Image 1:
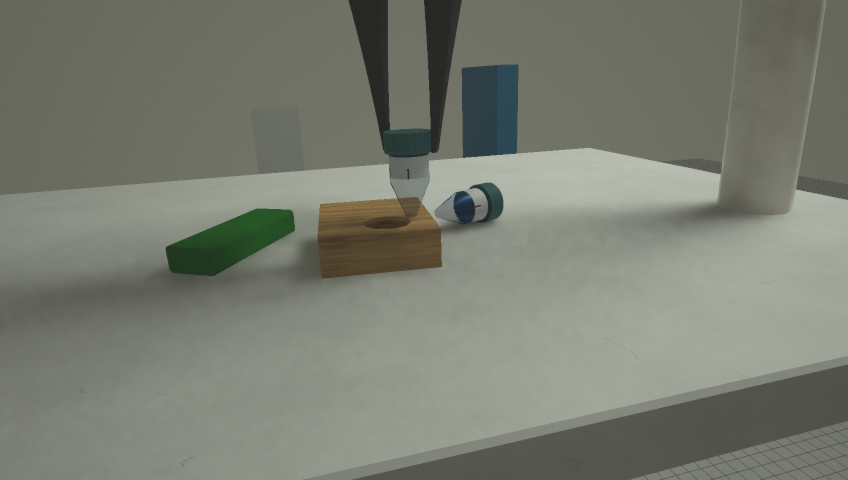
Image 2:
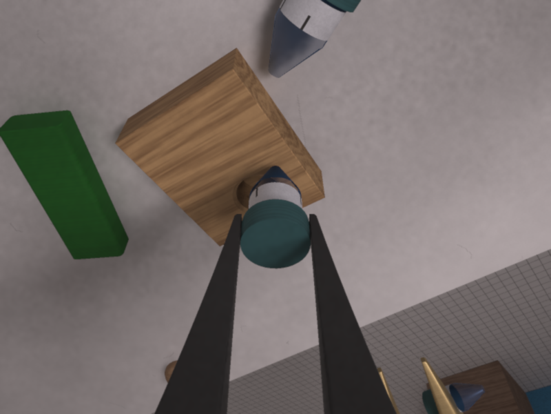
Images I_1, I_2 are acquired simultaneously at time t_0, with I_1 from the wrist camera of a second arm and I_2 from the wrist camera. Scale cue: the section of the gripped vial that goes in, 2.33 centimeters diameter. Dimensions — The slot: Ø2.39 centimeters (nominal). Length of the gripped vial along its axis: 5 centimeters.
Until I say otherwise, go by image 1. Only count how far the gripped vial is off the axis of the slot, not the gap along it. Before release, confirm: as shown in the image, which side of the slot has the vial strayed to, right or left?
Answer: Right
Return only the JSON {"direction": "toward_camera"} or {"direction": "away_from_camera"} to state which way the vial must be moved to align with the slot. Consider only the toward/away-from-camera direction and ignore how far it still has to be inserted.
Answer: {"direction": "toward_camera"}
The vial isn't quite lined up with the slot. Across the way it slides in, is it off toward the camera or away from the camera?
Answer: away
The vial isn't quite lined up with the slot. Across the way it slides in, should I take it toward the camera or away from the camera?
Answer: toward
